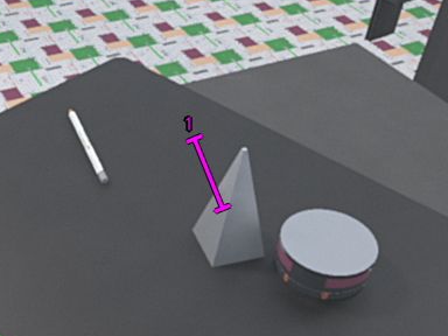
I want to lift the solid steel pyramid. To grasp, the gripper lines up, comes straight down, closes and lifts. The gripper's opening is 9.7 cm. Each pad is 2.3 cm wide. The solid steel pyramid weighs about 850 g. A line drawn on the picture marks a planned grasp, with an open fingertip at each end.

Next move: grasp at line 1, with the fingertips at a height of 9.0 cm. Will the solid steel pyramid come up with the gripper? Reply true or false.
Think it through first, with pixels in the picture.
Open fingertips: [194, 138] and [222, 208]
Way in: clear.
Between the pads: nothing. They close 1.3 cm to the side of it.
Answer: false
